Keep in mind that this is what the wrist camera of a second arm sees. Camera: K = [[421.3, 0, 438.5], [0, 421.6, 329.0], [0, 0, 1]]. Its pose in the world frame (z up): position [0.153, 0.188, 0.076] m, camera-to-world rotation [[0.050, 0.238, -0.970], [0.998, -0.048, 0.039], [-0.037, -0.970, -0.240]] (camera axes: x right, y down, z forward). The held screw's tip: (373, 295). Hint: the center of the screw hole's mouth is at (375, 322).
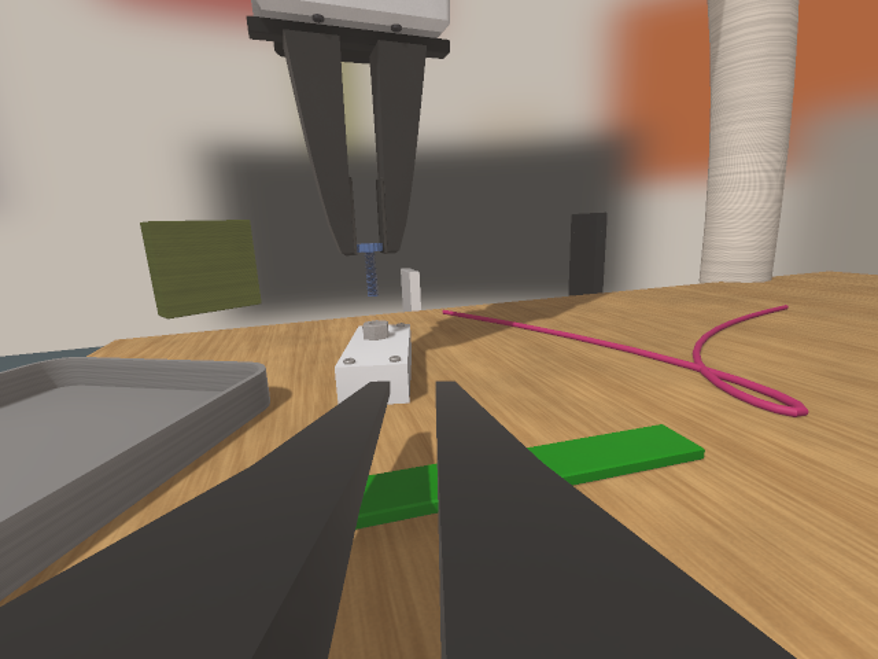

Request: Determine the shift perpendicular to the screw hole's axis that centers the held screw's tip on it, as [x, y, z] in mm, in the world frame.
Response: [0.0, 0.1, 0.0]
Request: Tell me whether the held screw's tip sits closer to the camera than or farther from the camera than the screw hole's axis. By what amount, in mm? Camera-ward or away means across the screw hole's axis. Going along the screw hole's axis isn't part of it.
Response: Hard to tell from this view: probably between 5 mm closer and 10 mm farther. A closer look or another angle would help.
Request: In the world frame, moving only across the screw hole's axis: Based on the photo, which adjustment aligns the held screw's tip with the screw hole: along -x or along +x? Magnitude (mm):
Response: Can't tell exactly from this view: probably between 3 mm -x and 10 mm +x. I'd look again from closer, or from another side.
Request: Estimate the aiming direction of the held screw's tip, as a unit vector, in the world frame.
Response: [0.02, 0.02, -1.00]
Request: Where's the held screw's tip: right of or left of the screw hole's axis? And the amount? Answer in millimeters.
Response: 0 mm
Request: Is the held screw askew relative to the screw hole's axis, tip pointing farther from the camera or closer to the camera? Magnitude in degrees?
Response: Unclear from this view: probably between 22° closer and 8° farther. A closer look or another angle would help.
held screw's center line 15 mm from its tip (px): (370, 267)
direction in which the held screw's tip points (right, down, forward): [0.05, 0.97, 0.22]
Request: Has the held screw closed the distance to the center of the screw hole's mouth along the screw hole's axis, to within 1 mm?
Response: no
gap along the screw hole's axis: 15 mm
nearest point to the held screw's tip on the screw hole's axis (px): (373, 295)
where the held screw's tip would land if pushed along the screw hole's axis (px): (375, 322)
